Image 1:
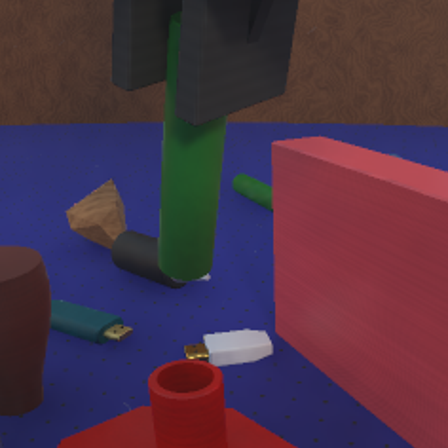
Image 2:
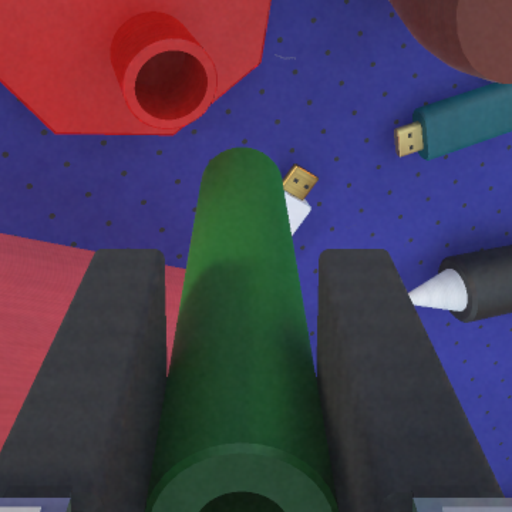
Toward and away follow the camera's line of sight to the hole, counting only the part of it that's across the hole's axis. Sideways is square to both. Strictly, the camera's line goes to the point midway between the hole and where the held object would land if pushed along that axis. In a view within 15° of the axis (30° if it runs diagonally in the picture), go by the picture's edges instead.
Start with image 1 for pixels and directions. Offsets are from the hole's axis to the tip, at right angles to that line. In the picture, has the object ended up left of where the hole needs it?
No

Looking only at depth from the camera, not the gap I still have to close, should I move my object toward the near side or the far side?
Toward the near side.

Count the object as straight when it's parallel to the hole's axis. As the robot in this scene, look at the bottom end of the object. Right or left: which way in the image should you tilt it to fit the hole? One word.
right

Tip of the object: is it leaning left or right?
Left.

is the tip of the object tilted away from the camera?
yes
